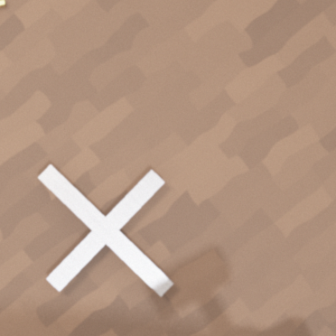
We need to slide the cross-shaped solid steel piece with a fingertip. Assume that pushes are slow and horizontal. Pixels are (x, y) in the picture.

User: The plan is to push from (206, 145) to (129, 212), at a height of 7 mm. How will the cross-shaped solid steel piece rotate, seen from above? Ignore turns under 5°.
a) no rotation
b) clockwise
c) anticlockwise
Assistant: a
